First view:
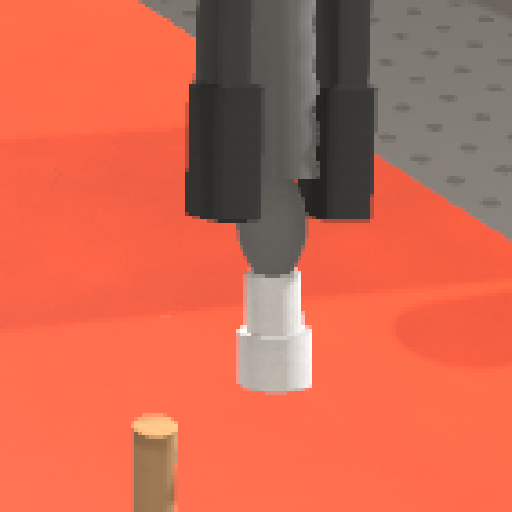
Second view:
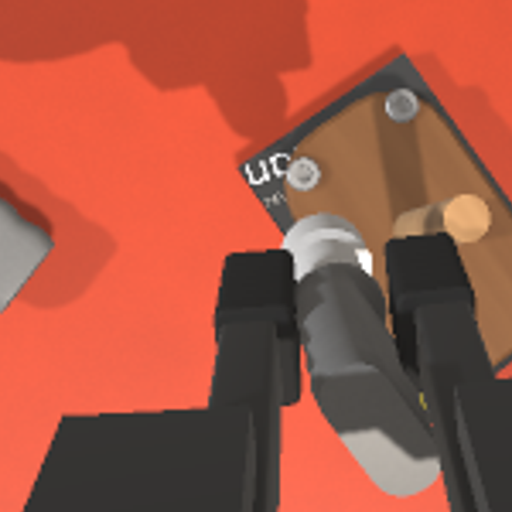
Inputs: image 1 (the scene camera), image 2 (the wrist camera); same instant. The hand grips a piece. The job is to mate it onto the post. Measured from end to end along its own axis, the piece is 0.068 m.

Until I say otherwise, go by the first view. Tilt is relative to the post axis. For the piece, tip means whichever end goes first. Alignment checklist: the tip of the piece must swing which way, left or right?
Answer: left

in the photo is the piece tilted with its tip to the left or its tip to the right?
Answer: right

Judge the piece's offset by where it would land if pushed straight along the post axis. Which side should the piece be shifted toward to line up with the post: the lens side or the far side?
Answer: the lens side

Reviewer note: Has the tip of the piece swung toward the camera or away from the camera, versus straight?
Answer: The tip has swung 17° toward the camera.

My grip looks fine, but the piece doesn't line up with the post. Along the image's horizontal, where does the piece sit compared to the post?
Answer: To the right of it.

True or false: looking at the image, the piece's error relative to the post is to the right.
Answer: True
